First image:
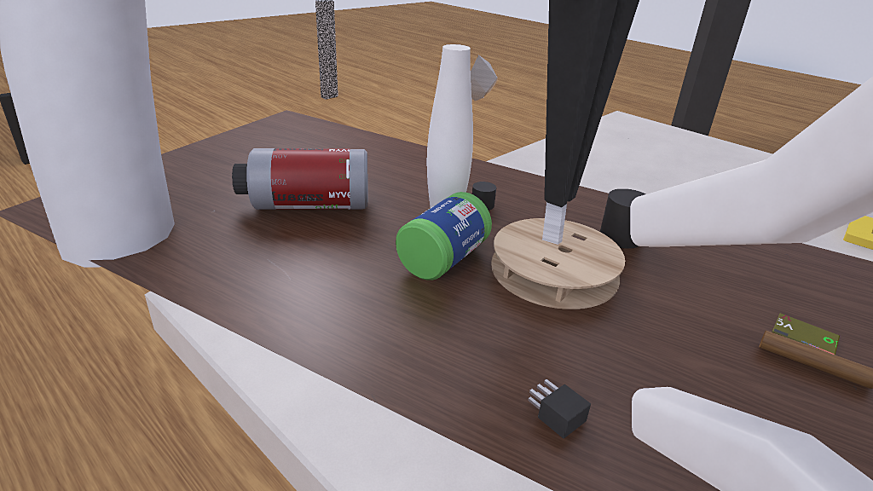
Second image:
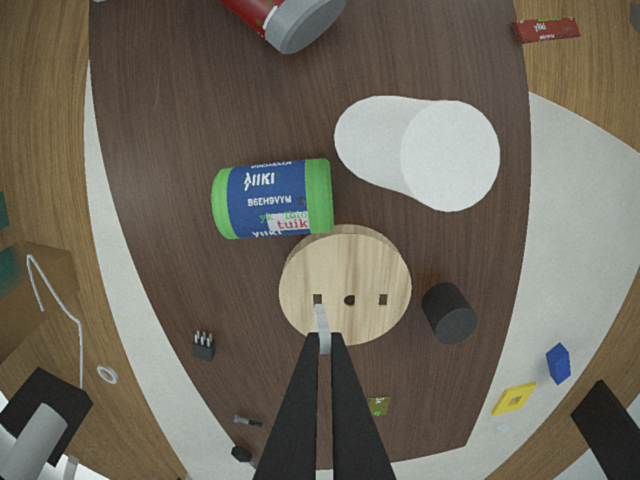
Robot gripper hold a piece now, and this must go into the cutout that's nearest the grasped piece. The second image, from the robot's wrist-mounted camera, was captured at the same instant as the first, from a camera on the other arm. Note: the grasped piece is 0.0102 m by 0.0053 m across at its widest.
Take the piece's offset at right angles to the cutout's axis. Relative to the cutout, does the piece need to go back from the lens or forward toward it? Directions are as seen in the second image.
Back from the lens, 1.7 mm.
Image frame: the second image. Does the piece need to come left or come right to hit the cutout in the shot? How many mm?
Left, 1.2 mm
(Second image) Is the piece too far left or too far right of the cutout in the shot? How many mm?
Right, 1.2 mm
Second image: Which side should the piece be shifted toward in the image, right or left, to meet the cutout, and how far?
Left, 1.2 mm
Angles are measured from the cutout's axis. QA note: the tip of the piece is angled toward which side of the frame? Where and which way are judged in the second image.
Left
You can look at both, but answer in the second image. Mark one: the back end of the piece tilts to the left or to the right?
right
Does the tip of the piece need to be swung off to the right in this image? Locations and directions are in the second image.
Yes.
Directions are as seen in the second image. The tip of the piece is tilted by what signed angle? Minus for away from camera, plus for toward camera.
-6°
